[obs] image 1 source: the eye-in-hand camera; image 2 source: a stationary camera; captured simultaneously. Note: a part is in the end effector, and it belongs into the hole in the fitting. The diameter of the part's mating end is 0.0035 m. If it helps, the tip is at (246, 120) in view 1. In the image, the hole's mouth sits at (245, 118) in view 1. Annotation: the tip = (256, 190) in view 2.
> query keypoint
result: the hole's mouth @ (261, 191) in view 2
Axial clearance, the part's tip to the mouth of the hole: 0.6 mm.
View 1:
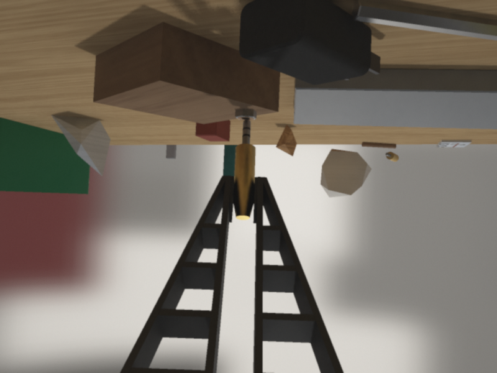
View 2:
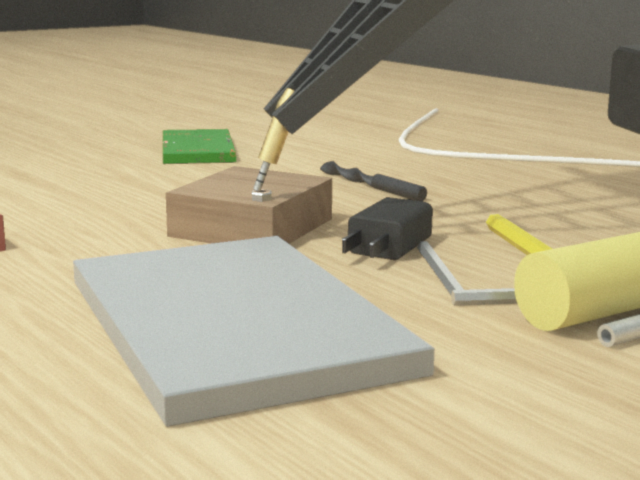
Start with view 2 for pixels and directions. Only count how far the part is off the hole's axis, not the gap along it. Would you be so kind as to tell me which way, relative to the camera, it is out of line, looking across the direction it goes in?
Toward the camera
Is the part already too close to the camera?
Yes
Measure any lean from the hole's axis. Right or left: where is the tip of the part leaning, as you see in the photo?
left
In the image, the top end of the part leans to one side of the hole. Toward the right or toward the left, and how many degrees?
Toward the right, 20°
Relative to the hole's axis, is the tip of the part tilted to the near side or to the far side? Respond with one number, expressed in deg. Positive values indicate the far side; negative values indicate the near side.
-5
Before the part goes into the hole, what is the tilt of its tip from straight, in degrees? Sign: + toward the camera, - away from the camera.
+5°
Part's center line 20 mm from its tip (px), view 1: (245, 160)
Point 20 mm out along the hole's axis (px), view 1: (243, 162)
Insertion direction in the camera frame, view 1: [0.04, -1.00, 0.04]
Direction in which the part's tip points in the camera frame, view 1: [0.03, -0.92, 0.39]
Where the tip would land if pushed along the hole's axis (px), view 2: (256, 192)
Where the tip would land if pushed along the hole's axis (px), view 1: (247, 119)
